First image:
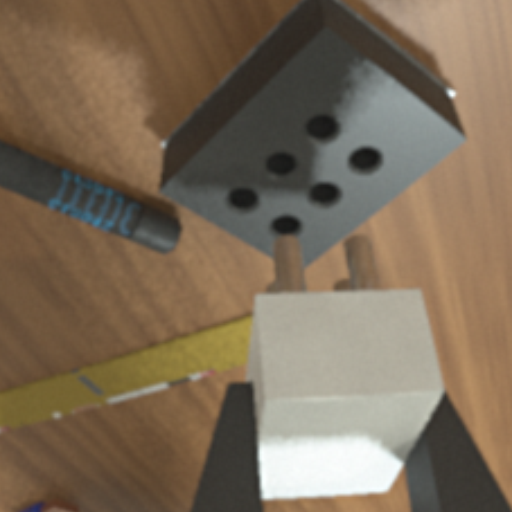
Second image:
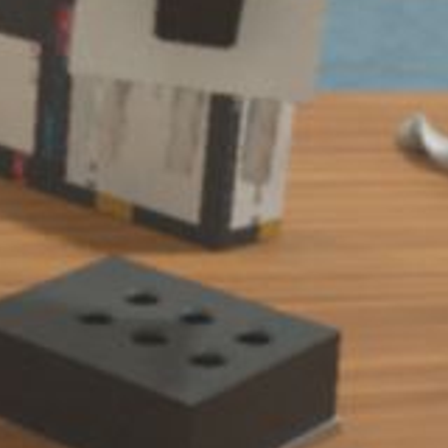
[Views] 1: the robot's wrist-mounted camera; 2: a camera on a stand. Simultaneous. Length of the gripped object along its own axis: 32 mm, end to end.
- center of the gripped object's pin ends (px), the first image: x=312, y=287
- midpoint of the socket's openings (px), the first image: x=303, y=181
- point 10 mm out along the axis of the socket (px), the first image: x=306, y=214
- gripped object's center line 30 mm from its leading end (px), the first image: x=333, y=440
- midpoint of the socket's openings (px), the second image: x=173, y=326
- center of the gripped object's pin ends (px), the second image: x=180, y=161
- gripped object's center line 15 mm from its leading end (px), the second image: x=193, y=69
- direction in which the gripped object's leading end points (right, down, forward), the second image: [-0.12, 0.94, 0.31]
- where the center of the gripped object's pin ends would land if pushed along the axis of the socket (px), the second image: x=175, y=325
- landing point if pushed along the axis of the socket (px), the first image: x=304, y=182
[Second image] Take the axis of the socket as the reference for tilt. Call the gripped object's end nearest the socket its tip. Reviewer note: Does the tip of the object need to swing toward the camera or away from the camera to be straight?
The tip needs to swing 4° away from the camera.
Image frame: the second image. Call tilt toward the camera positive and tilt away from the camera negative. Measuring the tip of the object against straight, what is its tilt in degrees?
+4°
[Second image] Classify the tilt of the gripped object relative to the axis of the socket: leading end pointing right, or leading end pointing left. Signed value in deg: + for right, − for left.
-6
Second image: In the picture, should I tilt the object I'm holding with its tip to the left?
No
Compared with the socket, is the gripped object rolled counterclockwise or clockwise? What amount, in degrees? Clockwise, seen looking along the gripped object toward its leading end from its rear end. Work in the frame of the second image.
counterclockwise, 37°
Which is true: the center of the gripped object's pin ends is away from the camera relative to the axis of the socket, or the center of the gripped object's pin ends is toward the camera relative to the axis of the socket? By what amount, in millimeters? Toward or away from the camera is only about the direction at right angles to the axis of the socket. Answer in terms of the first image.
away, 0.3 mm
